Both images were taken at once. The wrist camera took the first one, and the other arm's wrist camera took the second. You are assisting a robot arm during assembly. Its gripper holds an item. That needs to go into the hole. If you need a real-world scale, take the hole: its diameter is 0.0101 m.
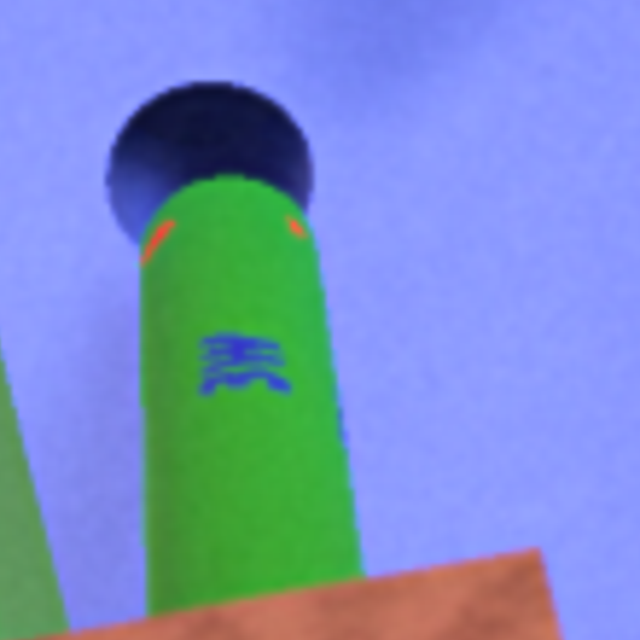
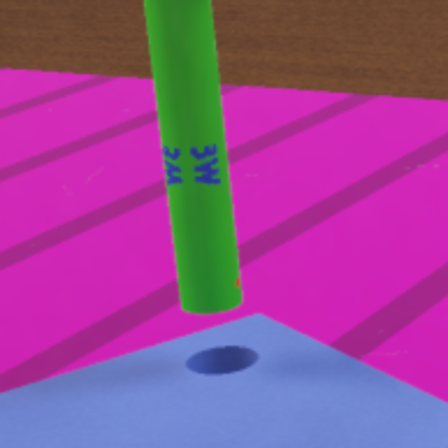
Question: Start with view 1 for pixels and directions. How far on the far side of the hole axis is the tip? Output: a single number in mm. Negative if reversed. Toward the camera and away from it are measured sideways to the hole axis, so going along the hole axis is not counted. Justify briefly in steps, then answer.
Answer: View 1: tip at (228,261), hole at (210,178)
View 2: tip at (212,303), hole at (222,360)
Let g be the gap along the axis, d the offset away from view 1's camera, and s the offset to the right in view 1
s ≈ 0.5 mm
In view 1 it looks 3.9 mm out along the axis: 0.37 g + 0.93 d = 3.9
In view 2 it looks 7.9 mm out along the axis: 0.92 g - 0.15 d - 0.35 s = 7.9
Solving: g = 8.9 mm, d = 0.7 mm
So: 0.7

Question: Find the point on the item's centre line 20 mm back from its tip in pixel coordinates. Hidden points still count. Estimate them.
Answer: (244,449)

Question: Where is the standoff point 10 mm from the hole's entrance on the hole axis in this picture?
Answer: (217,257)

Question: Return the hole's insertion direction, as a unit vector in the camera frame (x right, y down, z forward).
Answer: [-0.01, -0.51, 0.86]

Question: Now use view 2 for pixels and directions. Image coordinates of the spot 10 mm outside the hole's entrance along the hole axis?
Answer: (214,293)

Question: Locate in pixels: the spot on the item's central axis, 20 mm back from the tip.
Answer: (195,161)

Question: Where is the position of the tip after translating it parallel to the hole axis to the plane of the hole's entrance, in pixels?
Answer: (219,362)

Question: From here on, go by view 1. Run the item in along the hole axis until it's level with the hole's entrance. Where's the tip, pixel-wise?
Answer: (221,191)
